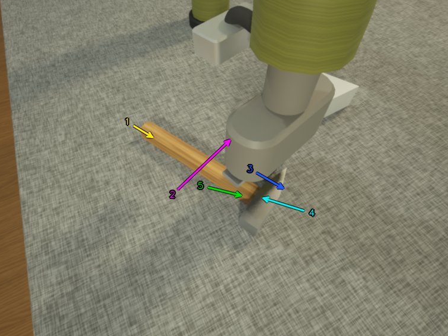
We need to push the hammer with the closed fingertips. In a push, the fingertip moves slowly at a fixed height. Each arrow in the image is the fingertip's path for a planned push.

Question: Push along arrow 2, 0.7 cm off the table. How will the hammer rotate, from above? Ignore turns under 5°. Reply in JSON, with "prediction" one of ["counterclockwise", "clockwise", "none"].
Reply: {"prediction": "clockwise"}
